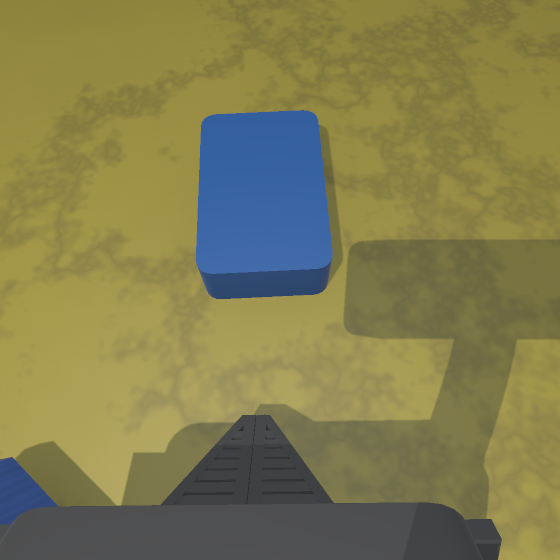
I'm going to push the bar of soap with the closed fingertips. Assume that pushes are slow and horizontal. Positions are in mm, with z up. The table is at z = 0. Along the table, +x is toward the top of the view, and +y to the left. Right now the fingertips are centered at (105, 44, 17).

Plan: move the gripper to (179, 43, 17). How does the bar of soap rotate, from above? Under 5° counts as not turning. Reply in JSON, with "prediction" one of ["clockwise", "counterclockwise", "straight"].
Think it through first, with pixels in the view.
The push goes from (256, 422) to (261, 228).
In the view, it goes mostly up.
The center of mass is at (263, 201). Projected to the push's height, it's at (262, 193).
The push's line passes through the center of mass.
Pushing up, through the center of mass, slides it with almost no turn.
Answer: {"prediction": "straight"}

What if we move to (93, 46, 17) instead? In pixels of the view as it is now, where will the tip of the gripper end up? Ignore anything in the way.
(248, 462)

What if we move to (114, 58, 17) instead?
(215, 394)

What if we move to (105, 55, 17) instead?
(221, 422)

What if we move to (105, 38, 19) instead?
(273, 421)
